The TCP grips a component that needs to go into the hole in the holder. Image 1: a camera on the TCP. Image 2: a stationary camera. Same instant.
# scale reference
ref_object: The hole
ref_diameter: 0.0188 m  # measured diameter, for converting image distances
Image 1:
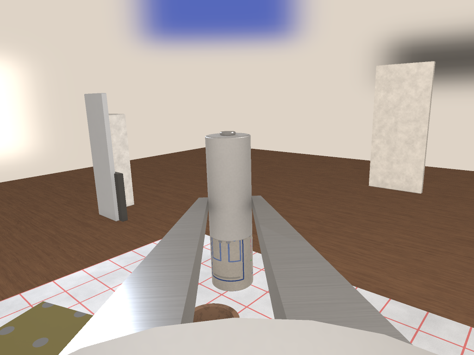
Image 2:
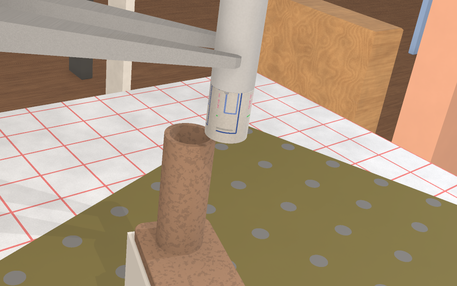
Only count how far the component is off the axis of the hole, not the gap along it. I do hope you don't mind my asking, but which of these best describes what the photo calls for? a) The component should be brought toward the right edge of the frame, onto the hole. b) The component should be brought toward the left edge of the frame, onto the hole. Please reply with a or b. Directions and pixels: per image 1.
b
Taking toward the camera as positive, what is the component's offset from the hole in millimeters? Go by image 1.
-16 mm
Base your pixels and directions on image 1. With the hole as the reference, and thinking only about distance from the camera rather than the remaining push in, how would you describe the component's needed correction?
Closer to the camera
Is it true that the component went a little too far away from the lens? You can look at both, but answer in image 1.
Yes
